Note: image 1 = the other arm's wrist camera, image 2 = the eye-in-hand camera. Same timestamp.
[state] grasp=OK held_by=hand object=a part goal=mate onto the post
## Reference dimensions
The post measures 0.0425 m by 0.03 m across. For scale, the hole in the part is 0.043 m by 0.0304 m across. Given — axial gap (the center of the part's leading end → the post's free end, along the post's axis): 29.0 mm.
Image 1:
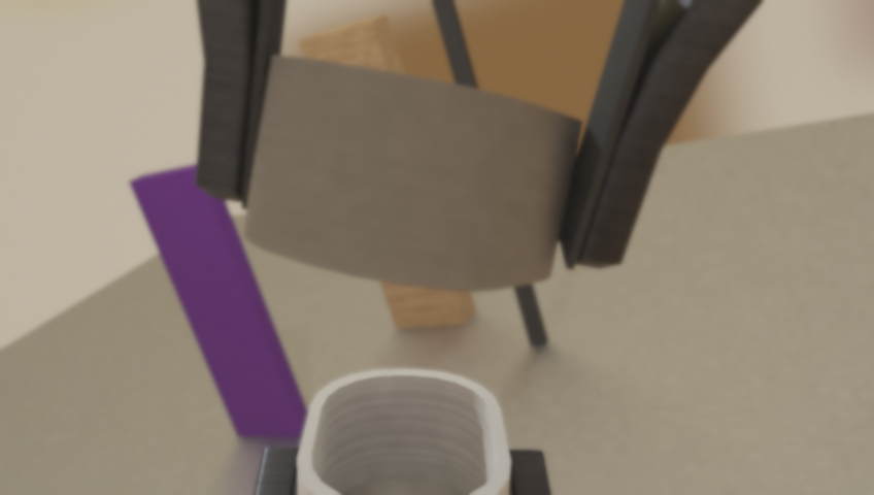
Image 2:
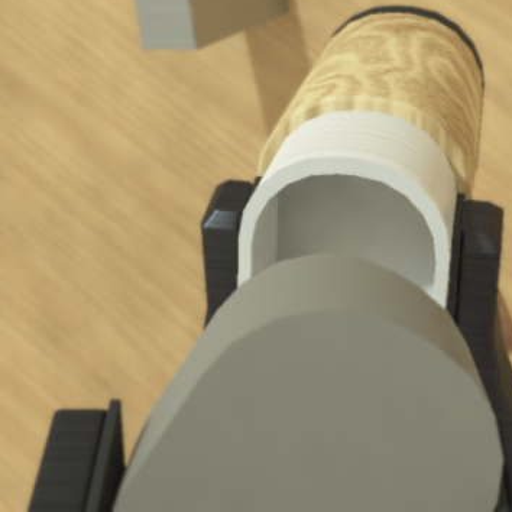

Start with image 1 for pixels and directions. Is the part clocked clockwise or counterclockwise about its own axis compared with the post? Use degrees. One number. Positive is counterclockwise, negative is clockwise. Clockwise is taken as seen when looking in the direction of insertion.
-30.1
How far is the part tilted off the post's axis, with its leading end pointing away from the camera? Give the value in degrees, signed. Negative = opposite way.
-9.7
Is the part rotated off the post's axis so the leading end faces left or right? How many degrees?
Left, 9.0°
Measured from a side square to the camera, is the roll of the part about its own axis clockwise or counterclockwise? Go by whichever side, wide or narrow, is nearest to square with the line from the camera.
Clockwise
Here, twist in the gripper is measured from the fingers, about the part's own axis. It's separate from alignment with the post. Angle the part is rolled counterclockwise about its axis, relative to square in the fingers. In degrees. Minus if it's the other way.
-31.1
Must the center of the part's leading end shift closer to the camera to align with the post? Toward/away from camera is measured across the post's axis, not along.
No
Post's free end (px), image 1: (405, 431)
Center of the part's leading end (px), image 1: (406, 255)
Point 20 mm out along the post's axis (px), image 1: (408, 306)
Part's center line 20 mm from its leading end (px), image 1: (434, 107)
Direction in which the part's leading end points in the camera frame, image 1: [-0.19, 0.97, 0.13]
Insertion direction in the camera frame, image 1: [-0.03, 0.95, 0.30]
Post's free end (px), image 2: (340, 296)
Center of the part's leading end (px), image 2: (301, 433)
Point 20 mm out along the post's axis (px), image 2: (318, 365)
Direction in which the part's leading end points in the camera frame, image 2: [-0.05, -0.19, 0.98]
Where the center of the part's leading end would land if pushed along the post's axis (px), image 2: (336, 323)
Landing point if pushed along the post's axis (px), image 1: (401, 446)
